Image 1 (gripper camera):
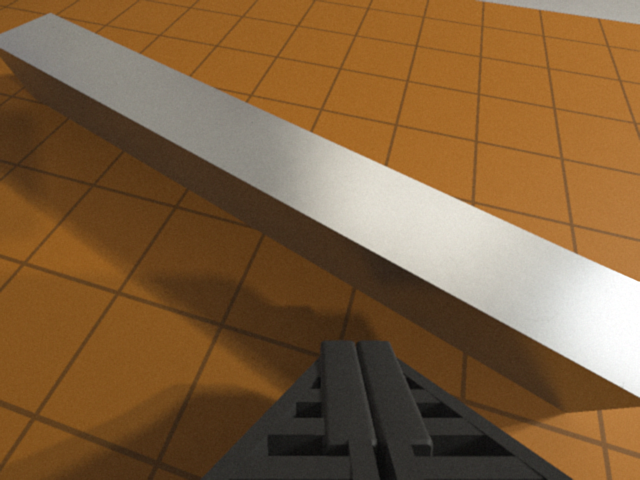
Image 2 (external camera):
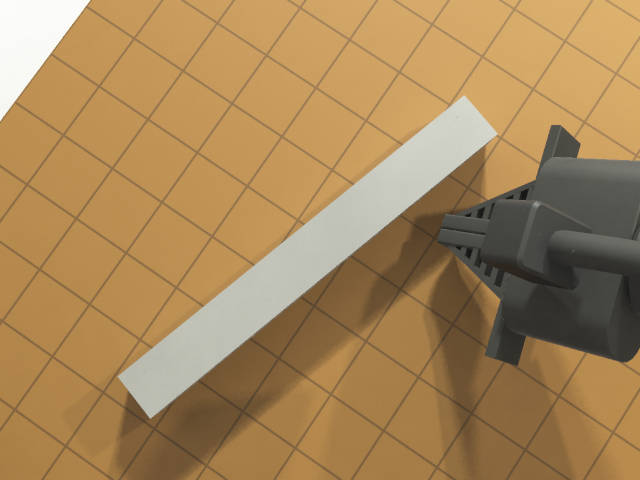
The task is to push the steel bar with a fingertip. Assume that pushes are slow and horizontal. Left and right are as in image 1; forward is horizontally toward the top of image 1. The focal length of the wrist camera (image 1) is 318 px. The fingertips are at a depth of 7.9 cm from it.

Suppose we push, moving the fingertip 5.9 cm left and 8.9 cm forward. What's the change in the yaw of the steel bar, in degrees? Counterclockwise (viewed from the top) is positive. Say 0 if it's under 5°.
0

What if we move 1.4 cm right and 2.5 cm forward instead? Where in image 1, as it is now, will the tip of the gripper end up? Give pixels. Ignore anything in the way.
[396, 277]
